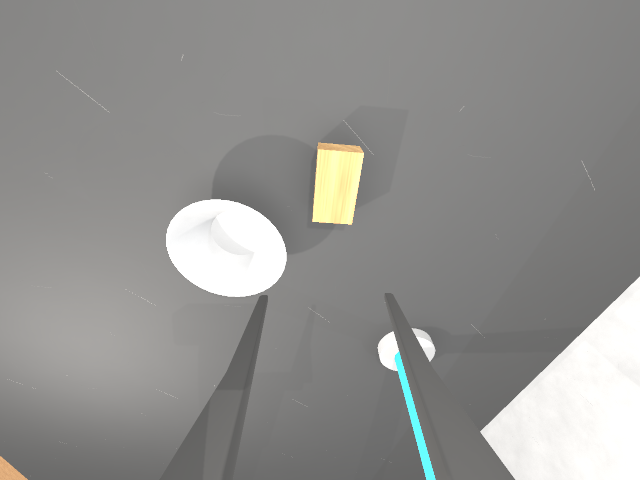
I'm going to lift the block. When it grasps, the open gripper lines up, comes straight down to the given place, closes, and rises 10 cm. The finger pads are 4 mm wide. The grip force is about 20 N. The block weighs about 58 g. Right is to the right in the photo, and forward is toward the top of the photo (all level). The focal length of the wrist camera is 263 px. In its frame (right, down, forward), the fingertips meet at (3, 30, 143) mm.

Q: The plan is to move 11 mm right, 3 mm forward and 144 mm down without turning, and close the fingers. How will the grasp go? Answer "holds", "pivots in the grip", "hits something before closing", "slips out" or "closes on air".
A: closes on air
